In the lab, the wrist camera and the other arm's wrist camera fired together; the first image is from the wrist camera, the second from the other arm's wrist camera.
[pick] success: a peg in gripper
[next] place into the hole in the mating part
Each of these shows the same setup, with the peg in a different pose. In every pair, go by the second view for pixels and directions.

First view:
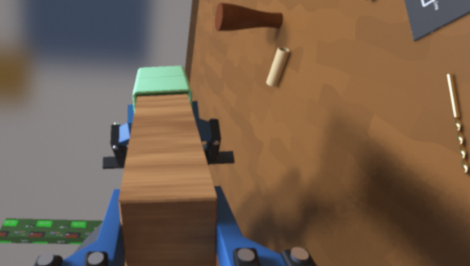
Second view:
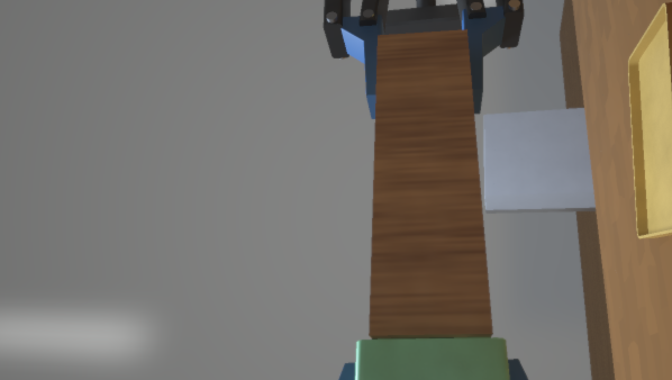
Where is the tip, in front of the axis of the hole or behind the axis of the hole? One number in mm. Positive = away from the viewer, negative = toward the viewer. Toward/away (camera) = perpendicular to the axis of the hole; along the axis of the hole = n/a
0.0
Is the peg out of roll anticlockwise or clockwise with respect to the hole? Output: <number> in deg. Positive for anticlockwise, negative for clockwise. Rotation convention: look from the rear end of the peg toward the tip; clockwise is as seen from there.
0
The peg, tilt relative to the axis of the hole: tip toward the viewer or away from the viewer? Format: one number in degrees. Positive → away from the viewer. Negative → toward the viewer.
0
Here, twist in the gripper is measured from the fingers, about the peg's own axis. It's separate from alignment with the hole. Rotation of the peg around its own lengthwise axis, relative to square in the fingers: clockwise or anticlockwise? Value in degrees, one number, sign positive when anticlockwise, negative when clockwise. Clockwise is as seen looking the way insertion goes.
0

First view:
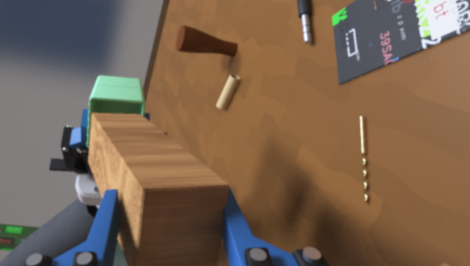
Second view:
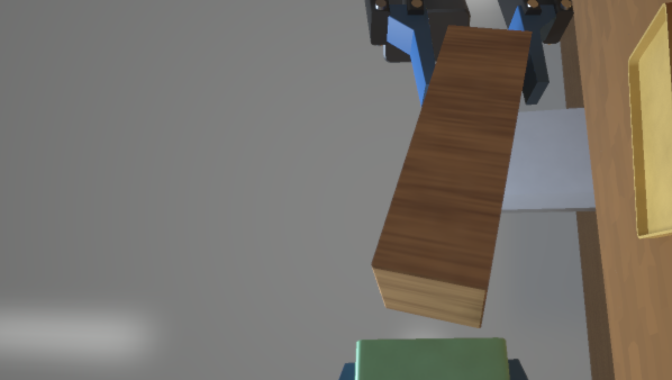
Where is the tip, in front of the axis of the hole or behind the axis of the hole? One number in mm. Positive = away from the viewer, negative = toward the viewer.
-3.0
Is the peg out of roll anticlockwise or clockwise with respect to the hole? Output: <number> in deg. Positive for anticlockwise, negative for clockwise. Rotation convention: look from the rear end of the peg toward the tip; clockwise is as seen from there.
-2
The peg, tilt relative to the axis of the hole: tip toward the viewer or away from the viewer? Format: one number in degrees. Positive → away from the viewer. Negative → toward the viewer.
-7
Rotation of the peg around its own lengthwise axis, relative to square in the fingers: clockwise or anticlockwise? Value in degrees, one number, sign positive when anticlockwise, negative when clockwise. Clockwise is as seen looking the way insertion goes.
-10

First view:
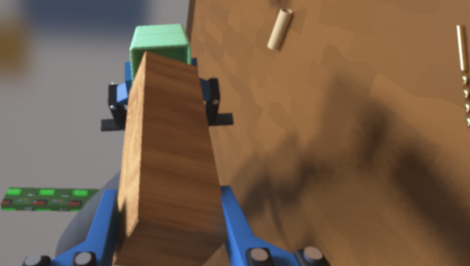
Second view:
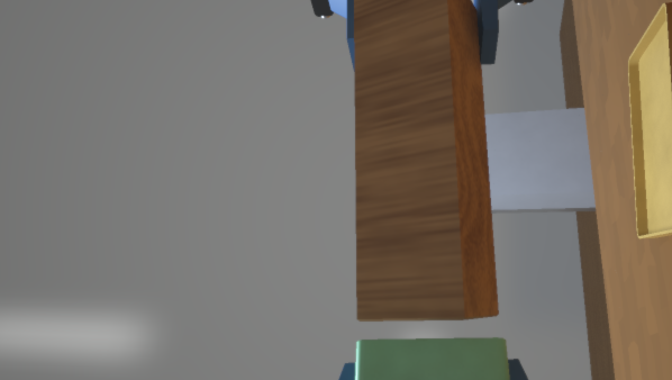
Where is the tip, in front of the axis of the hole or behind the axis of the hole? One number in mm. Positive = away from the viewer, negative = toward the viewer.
-0.1
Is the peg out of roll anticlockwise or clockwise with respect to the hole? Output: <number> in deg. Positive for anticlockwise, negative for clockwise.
-23
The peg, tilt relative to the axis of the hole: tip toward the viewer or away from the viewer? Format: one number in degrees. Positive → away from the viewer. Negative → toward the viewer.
14
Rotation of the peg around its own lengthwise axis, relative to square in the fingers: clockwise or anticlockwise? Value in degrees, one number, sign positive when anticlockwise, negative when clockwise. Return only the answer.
-23
